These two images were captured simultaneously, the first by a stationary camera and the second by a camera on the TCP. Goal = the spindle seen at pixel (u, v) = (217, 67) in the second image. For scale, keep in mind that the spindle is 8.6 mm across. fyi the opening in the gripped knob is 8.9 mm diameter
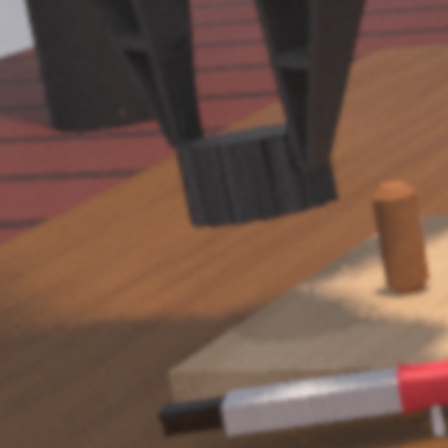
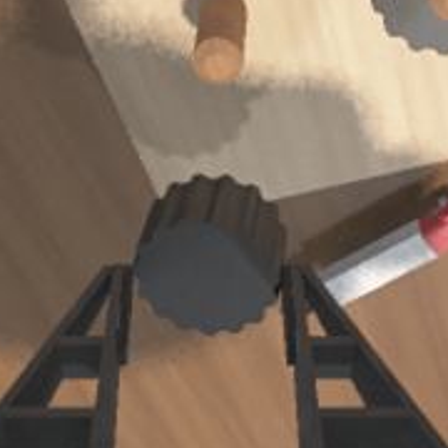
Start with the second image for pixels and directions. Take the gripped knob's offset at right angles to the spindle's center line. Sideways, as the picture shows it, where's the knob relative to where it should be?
Too far right
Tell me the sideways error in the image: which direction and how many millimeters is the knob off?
Right, 3.2 mm
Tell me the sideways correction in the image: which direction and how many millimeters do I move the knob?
Left, 3.2 mm
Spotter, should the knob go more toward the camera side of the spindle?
Yes
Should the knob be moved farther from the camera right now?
No
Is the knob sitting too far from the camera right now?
Yes
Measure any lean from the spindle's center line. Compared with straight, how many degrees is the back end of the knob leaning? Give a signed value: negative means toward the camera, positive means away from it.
-2.6°
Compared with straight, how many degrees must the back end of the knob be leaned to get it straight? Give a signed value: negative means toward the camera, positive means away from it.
+2.6°
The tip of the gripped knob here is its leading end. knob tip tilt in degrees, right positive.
5.3
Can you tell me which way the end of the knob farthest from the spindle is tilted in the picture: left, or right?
Left
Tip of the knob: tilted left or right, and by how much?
Right by 5.3°
